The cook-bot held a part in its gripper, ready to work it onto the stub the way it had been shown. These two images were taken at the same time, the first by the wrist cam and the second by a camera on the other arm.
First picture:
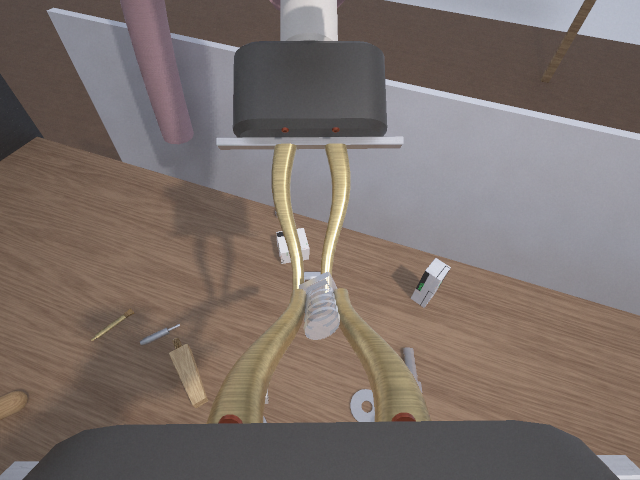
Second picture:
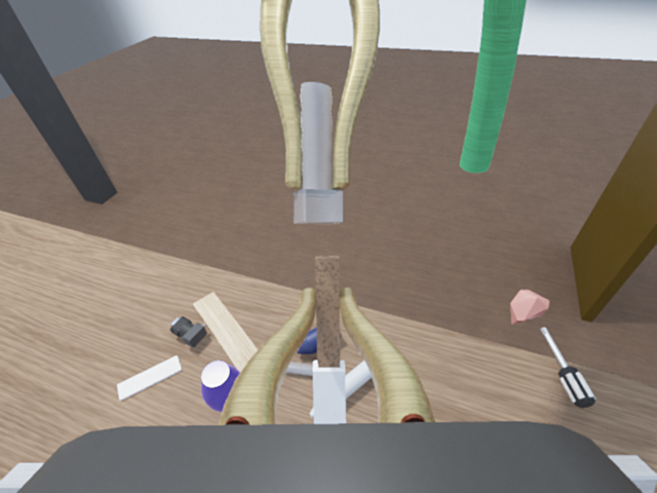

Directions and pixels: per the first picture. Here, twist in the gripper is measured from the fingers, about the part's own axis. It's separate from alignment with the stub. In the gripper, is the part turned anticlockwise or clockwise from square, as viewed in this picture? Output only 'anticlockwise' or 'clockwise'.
anticlockwise

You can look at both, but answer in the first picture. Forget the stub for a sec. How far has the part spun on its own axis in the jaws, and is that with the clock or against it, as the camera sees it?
24.8 degrees against the clock

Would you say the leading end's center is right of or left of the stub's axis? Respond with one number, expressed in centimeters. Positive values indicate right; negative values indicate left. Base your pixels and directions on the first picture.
0.37

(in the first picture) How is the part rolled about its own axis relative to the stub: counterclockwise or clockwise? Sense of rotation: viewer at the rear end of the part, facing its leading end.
Counterclockwise

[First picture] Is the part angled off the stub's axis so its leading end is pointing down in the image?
No

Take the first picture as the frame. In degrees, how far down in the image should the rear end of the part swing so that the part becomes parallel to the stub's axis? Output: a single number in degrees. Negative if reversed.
-7.7

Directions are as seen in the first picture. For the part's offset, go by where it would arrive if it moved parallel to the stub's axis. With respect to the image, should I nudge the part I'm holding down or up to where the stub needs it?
down

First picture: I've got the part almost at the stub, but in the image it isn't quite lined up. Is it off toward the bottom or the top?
top
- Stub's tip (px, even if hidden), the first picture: (312, 291)
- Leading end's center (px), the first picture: (318, 289)
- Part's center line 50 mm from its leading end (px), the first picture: (321, 316)
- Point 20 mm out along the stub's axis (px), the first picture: (312, 294)
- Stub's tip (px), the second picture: (327, 257)
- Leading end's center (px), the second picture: (318, 223)
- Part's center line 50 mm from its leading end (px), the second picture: (316, 116)
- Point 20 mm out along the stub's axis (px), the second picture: (326, 215)
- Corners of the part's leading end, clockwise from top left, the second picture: (293, 224), (304, 222), (344, 222), (330, 224)
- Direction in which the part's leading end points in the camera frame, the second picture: [0.02, 1.00, 0.02]
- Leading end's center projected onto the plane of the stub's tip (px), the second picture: (319, 258)
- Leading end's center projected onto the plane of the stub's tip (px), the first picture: (318, 286)

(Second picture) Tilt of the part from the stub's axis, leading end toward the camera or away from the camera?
Toward
